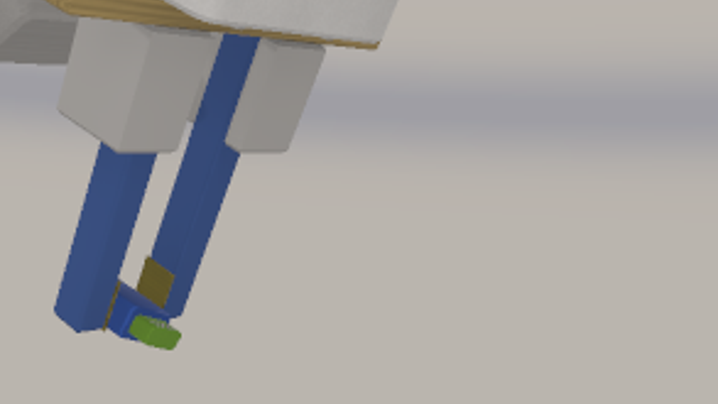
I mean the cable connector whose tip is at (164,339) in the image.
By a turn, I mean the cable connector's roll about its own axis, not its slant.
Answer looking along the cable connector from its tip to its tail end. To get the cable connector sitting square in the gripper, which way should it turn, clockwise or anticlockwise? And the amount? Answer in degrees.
17 deg anticlockwise
